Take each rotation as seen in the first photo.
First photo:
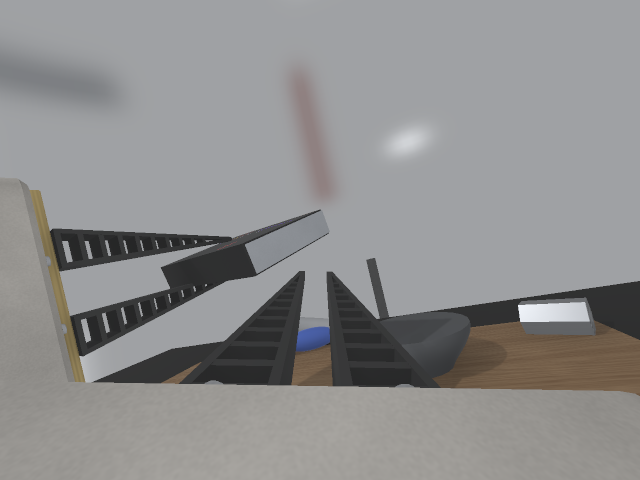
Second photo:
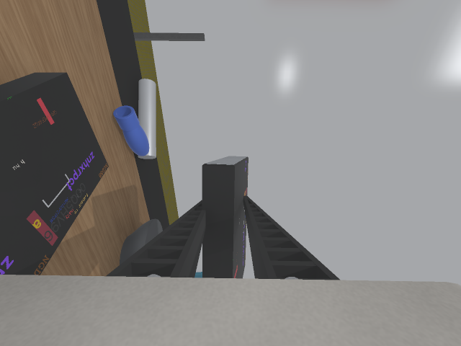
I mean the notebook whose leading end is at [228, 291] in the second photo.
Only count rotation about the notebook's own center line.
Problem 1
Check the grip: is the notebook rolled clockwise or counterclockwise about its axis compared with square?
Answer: Counterclockwise
